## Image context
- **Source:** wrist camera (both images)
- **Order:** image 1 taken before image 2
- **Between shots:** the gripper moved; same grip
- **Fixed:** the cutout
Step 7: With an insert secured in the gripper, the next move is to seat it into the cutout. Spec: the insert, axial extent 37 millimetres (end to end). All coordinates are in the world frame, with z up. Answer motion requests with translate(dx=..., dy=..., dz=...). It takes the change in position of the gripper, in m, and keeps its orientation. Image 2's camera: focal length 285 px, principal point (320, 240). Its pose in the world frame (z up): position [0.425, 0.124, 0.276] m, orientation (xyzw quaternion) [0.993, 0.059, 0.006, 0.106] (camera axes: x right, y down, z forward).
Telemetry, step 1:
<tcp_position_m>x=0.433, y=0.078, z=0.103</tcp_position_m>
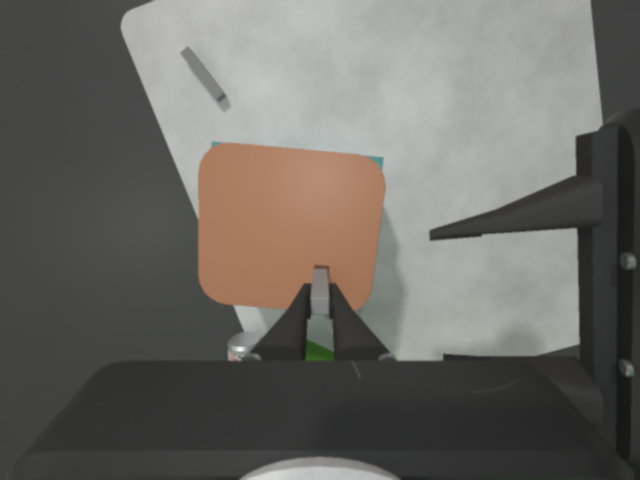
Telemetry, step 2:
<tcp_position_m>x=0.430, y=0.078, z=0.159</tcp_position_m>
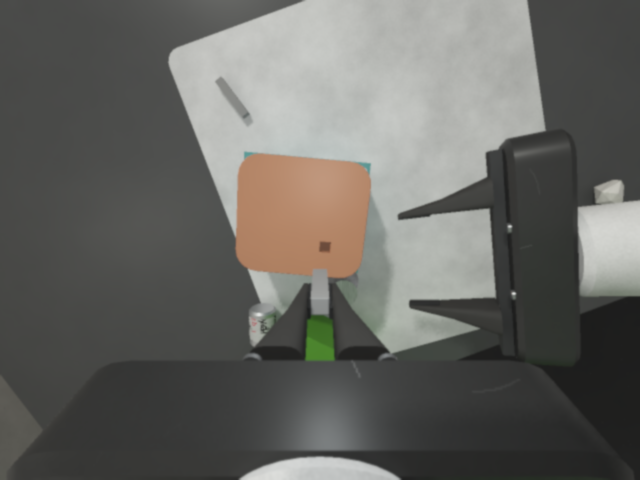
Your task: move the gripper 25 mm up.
translate(dx=0.000, dy=0.000, dz=0.025)
